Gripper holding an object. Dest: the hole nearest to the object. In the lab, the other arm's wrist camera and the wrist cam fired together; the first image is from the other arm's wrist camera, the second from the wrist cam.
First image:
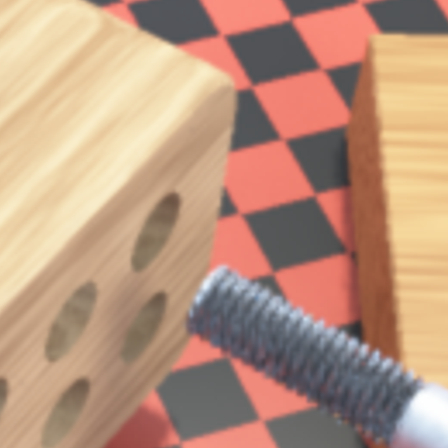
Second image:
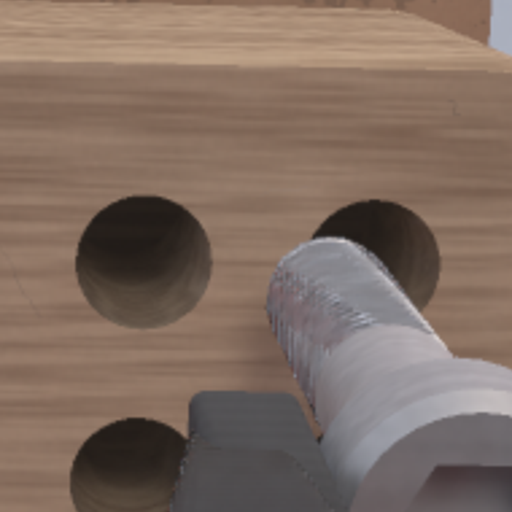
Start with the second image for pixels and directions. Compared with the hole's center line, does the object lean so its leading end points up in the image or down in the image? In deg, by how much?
Up, 1°
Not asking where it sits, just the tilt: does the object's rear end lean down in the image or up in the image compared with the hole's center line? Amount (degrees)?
Down, 1°
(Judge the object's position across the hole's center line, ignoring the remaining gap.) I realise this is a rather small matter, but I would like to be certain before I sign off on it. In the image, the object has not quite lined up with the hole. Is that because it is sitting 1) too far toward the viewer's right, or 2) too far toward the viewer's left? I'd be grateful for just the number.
2
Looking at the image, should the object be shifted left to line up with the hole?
No
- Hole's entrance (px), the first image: (156, 232)
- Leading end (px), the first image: (205, 298)
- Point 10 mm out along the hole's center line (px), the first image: (220, 267)
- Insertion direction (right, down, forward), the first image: [-0.80, -0.52, 0.30]
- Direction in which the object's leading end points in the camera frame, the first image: [-0.80, -0.53, 0.28]
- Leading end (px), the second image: (327, 297)
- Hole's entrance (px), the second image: (372, 267)
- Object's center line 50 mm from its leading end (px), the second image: (442, 485)
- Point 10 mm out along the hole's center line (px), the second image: (391, 290)
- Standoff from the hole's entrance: 11 mm
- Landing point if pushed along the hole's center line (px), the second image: (310, 271)
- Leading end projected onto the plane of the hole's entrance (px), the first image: (133, 258)
